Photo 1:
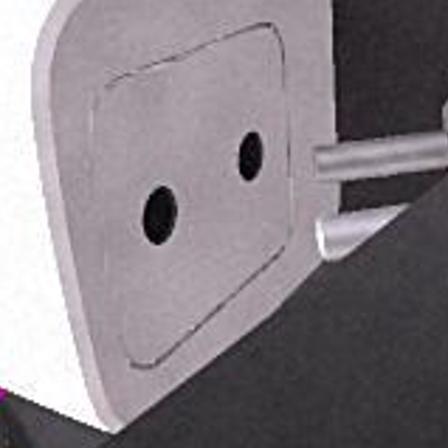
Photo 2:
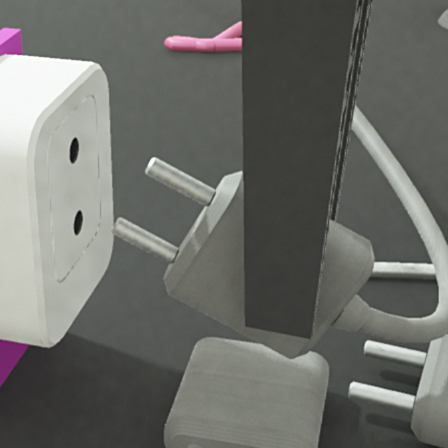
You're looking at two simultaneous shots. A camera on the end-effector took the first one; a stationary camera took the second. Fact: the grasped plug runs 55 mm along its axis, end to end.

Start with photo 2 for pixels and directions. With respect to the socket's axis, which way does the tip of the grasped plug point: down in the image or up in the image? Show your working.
Tip at (131, 195)
50 mm back along its center line: (320, 296)
If it were straight, that would be at (350, 224)
The difference has a component of 78.8 px down in the image
At about 4.44 px/mm, that's 78.8 / 4.44 = 17.7 mm
Its back end leans asin(17.7 / 50) = 21° that way, so its tip points up in the image
So: Up
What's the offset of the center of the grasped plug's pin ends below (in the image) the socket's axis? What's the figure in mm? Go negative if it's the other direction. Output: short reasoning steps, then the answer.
Tip at (131, 195), socket at (76, 187)
Gap along the axis ≈ 13.4 mm
Pushed straight in, it lands at (76, 188)
Its miss has a component of 0.7 px down in the image
Scale that way ≈ 4.26 px/mm
Offset = 0.7 / 4.26 = 0.2 mm
So: 0.2
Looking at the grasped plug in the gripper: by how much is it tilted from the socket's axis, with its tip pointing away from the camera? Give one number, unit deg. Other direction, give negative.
-19
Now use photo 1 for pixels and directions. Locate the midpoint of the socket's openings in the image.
(208, 183)
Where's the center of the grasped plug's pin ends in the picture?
(316, 199)
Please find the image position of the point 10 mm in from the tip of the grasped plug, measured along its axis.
(408, 186)
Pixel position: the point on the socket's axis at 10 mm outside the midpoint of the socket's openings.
(286, 198)
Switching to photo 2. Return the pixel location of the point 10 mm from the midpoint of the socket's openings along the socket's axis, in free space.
(116, 192)
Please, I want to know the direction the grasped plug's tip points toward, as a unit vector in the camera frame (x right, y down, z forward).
[-0.88, -0.47, -0.05]
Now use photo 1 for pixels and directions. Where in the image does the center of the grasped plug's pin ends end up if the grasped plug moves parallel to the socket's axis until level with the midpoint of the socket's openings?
(210, 180)
